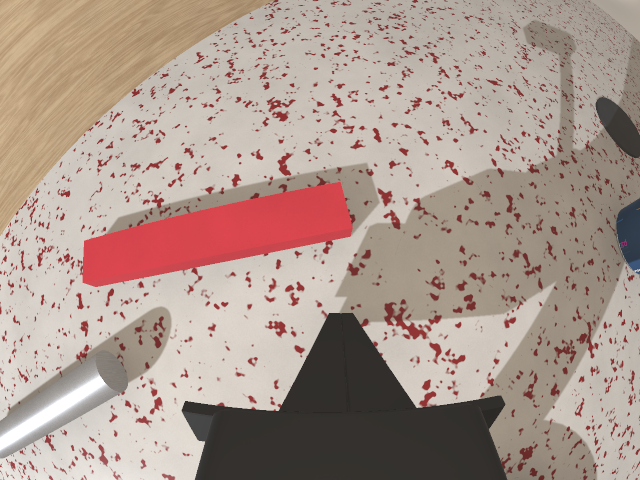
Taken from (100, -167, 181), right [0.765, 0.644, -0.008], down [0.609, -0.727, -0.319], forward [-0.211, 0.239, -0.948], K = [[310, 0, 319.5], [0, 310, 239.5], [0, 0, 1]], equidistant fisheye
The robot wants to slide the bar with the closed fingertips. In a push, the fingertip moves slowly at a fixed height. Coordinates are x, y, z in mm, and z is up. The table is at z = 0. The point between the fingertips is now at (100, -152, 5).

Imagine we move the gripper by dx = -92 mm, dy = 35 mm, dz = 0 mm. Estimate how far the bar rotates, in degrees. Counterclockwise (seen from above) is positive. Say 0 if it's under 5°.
27

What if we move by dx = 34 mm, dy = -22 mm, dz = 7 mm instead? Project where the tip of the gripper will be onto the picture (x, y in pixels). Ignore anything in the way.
(363, 390)
